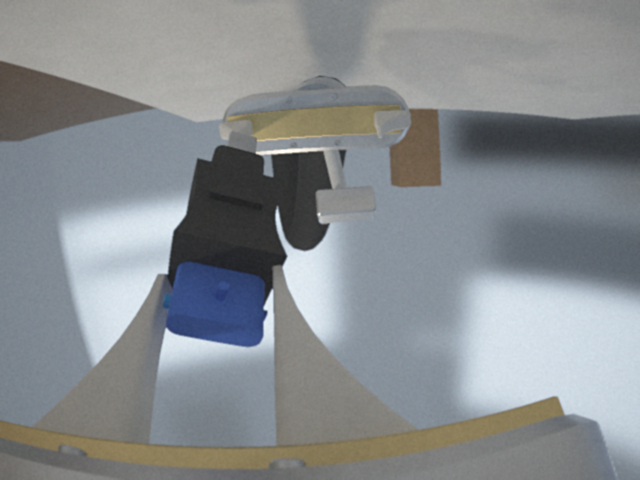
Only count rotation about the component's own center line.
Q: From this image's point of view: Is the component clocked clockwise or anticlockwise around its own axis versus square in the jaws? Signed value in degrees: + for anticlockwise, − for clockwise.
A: -23

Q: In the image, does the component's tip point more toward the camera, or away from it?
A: Away
